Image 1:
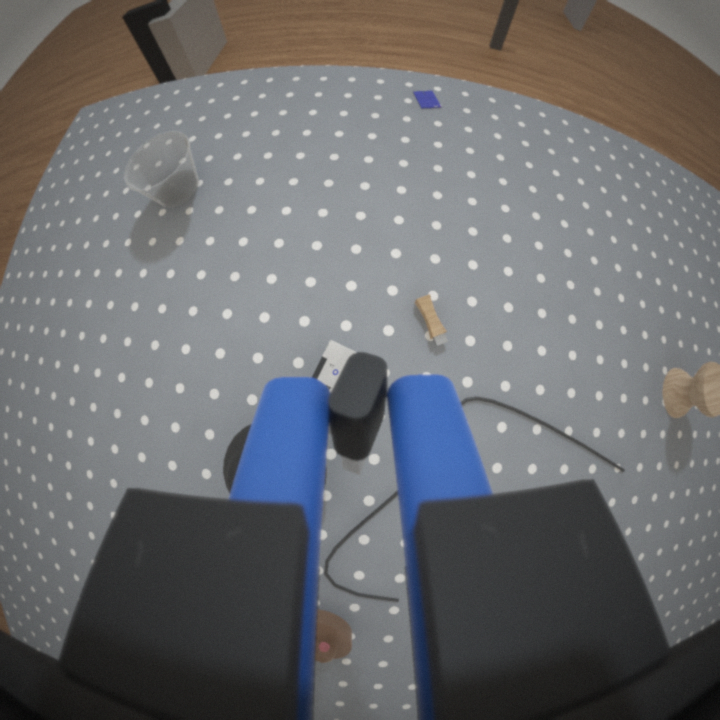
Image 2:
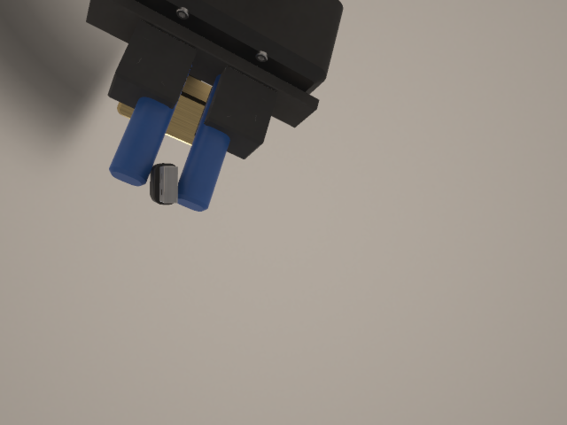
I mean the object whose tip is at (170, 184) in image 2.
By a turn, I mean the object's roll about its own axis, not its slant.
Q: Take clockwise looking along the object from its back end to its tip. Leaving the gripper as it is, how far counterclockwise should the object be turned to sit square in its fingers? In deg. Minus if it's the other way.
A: 21.7
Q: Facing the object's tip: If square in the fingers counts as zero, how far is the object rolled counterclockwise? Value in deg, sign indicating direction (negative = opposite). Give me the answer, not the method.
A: 21.7
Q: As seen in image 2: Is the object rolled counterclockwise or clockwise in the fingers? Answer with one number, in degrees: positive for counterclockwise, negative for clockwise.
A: 21.7
